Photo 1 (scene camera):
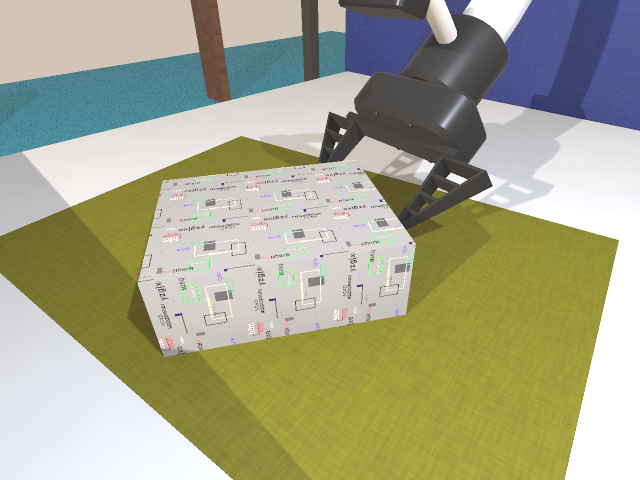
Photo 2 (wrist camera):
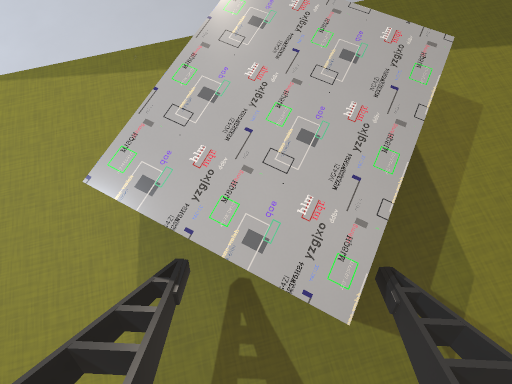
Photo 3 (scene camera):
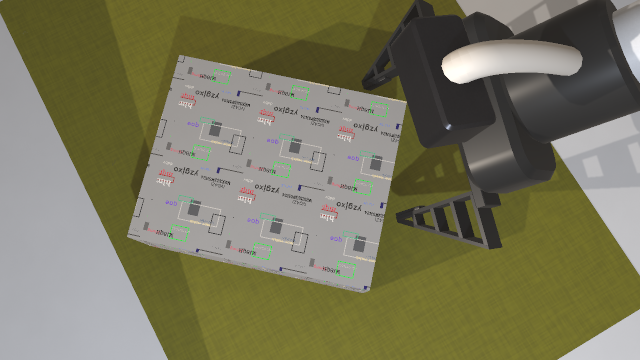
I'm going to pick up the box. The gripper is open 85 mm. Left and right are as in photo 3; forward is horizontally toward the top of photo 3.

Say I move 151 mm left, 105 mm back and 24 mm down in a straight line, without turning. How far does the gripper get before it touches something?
About 12 mm
